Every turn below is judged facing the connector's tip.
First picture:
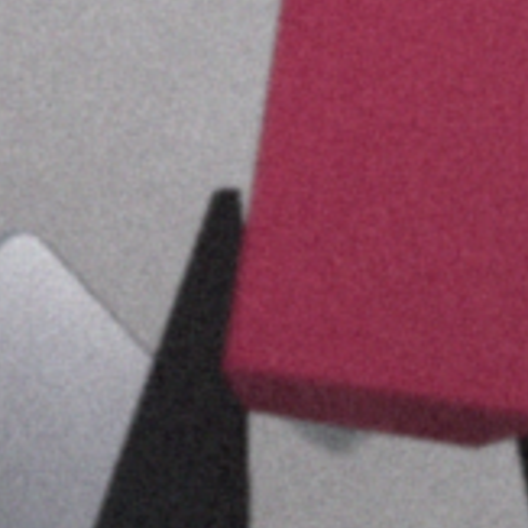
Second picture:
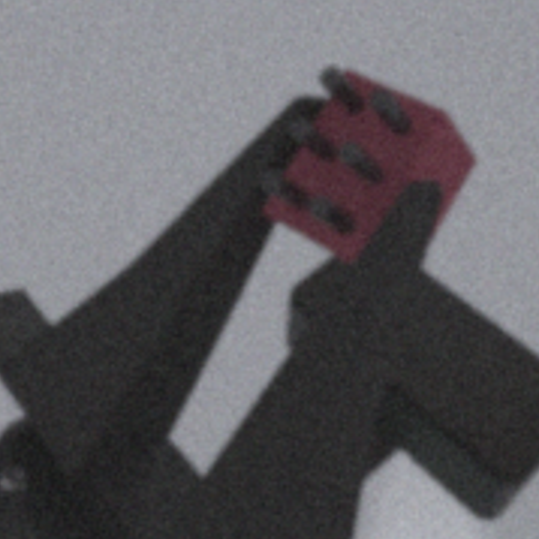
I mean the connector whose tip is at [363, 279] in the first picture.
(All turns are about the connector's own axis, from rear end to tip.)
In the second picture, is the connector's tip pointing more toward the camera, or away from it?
Toward

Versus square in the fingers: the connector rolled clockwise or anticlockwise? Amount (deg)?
Anticlockwise, 11 deg

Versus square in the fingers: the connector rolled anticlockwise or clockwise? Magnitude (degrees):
Anticlockwise, 11 deg
